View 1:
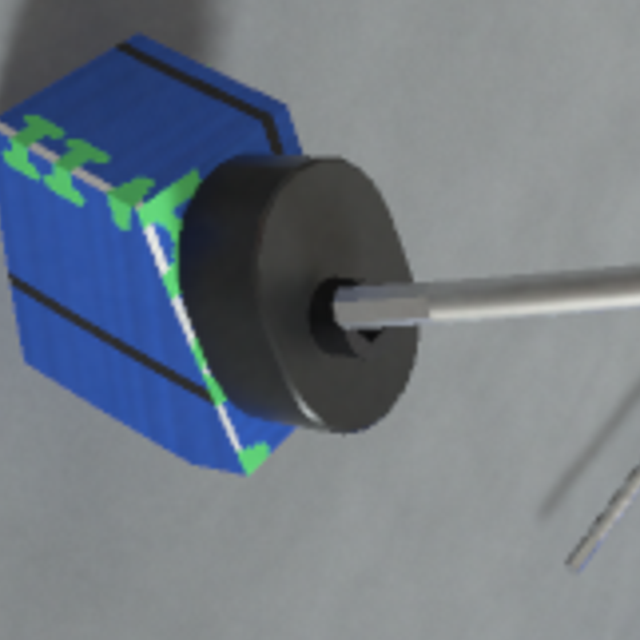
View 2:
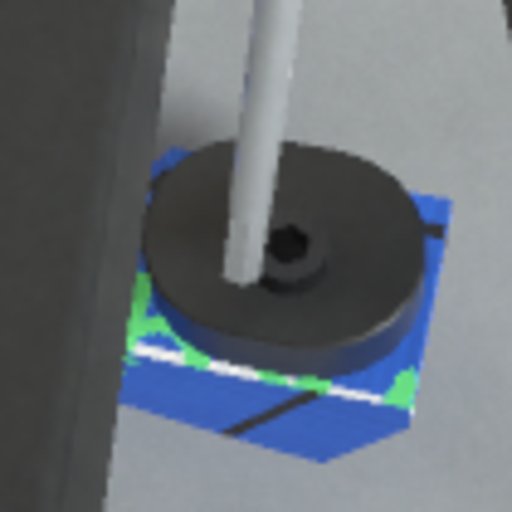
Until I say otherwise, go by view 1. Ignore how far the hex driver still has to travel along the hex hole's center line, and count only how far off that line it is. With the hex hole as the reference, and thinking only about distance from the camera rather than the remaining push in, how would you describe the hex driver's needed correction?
Further from the camera

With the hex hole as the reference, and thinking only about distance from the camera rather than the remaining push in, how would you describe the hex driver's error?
Closer to the camera than the target

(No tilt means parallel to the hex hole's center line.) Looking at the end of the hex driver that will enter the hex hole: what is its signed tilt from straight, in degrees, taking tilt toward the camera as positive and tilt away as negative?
18°

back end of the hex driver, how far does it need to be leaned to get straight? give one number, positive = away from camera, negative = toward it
-18°

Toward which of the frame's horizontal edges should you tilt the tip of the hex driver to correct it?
Toward the top edge

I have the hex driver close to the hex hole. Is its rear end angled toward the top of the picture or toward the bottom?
Top

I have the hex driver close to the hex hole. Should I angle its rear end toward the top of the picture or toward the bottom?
Bottom

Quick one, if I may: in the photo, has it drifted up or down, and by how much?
Up, 0.8 mm

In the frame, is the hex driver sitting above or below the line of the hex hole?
Above

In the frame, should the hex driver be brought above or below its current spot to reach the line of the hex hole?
Below
